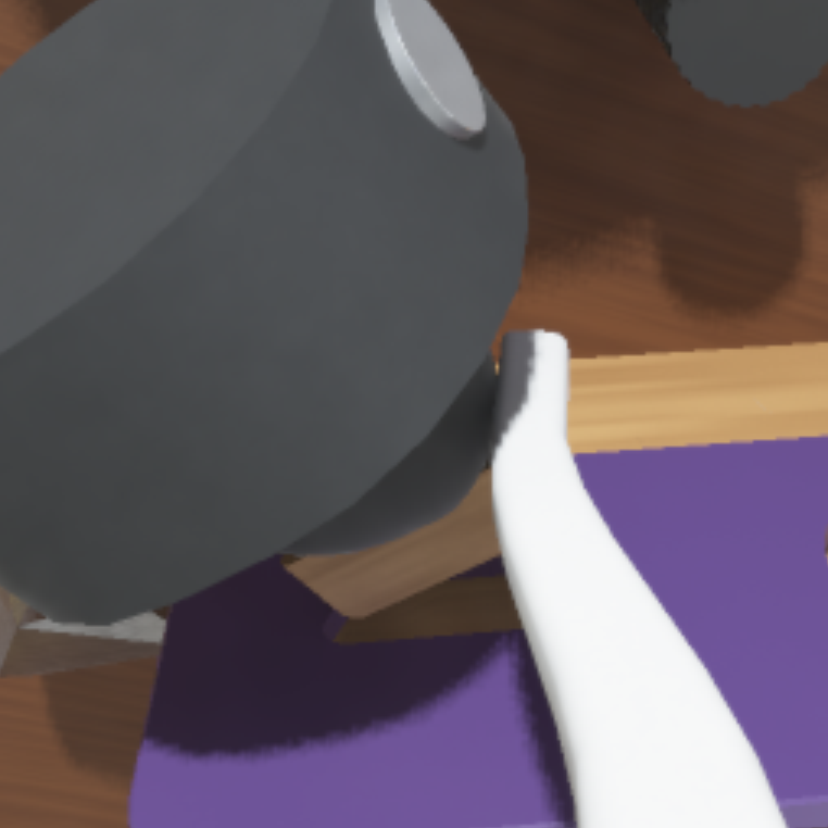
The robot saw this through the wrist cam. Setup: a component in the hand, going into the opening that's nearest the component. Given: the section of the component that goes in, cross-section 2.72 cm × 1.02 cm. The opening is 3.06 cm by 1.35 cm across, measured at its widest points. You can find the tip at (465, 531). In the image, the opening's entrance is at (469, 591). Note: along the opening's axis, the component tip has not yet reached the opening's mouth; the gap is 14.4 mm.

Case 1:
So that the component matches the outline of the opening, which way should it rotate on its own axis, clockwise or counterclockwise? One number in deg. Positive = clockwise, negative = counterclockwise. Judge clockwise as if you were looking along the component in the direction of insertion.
-7.1
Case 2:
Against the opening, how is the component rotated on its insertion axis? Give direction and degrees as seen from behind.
Clockwise 7.1°
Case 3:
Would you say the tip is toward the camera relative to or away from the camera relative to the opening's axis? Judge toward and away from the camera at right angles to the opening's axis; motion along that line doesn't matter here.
Toward
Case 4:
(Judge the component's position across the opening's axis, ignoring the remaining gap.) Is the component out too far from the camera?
No
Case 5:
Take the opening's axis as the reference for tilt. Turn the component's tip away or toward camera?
toward
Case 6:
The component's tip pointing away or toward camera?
away
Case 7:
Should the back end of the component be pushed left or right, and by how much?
Right, 32.4°
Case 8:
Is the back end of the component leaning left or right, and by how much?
Left, 32.4°
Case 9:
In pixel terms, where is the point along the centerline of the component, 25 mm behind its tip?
(298, 370)
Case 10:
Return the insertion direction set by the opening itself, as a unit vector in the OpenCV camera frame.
[0.01, 0.87, 0.48]
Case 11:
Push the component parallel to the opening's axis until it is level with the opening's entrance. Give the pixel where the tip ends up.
(472, 647)
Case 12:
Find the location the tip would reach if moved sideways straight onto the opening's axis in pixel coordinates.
(463, 478)
